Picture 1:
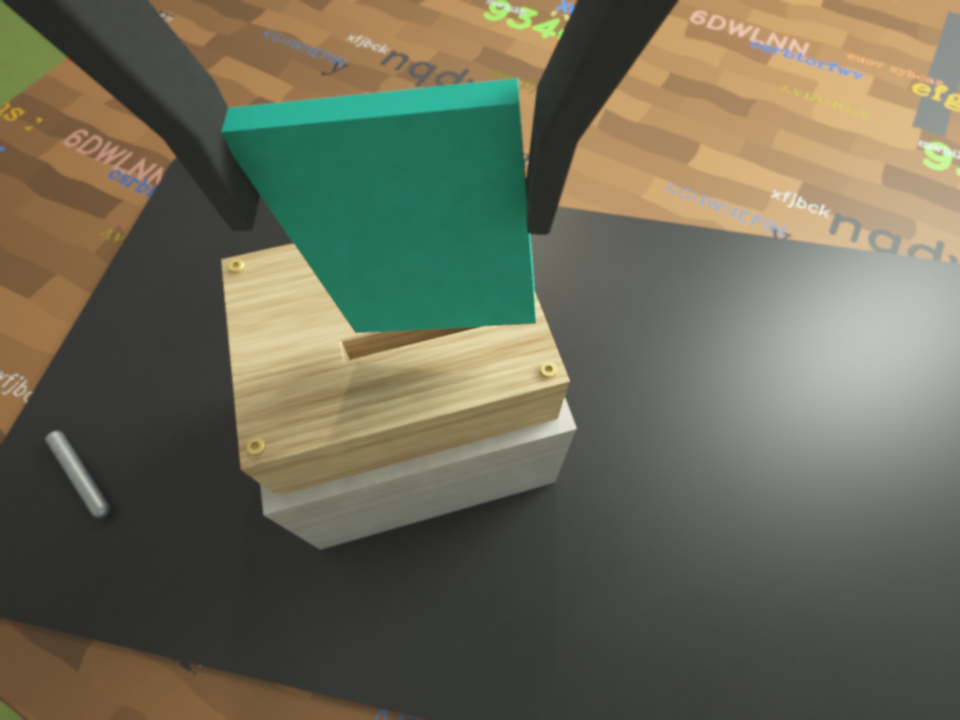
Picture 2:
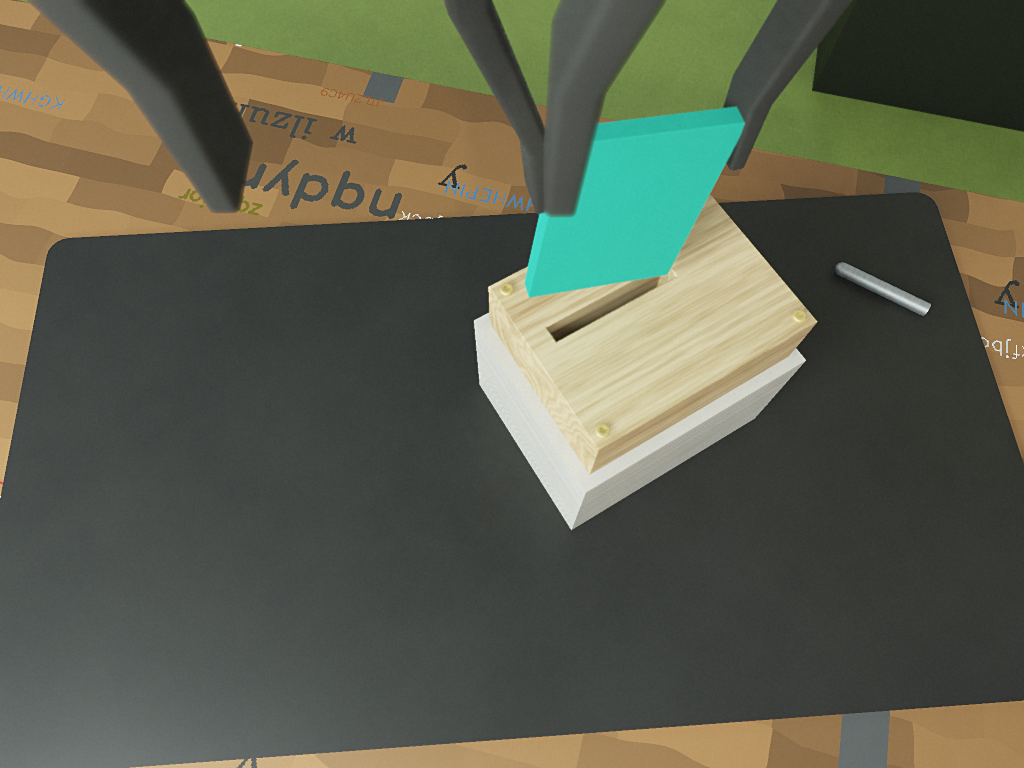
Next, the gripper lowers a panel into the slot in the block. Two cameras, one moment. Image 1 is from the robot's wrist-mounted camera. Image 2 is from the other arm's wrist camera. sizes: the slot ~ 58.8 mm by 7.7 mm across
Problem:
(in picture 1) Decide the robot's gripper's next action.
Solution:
Swing the panel's back end 6.7° right, pivoting on its leading end. Roll it 16.5° counterclockwise, as seen from its back end. Move the panel 6.0 mm left and 5.3 mm away from the camera. Then guide it straight in.
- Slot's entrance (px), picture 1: (427, 329)
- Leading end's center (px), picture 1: (444, 319)
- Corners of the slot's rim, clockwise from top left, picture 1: (340, 341), (506, 300), (512, 318), (344, 360)
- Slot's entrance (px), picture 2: (612, 301)
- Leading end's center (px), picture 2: (596, 279)
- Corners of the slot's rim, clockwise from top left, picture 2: (546, 326), (665, 262), (676, 276), (556, 341)
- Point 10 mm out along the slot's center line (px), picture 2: (615, 288)
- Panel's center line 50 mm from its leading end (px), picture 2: (627, 196)
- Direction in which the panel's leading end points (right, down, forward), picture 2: [-0.11, 0.43, 0.90]
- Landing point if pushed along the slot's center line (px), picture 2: (593, 296)
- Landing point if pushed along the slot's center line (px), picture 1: (447, 340)
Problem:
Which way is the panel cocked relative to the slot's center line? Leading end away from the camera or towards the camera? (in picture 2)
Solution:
Towards
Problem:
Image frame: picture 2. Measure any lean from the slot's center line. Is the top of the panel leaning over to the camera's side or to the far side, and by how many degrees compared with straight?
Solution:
To the far side, 4.6 degrees.
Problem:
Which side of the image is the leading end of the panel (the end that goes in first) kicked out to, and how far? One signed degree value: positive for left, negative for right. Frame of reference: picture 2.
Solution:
4.9°
